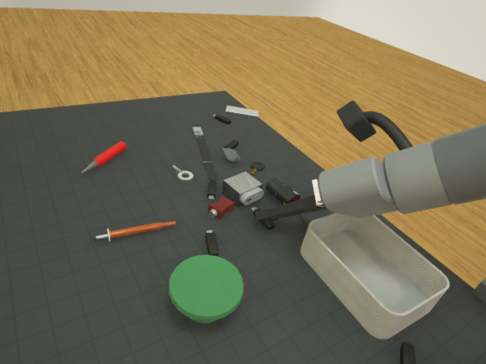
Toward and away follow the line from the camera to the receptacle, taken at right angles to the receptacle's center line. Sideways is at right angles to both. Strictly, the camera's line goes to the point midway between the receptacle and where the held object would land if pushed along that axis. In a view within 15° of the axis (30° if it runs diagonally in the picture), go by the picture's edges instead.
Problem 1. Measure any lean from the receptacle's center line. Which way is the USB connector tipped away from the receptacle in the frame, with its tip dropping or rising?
rising

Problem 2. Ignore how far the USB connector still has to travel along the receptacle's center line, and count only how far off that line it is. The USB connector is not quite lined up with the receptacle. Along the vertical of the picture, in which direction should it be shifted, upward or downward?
Upward
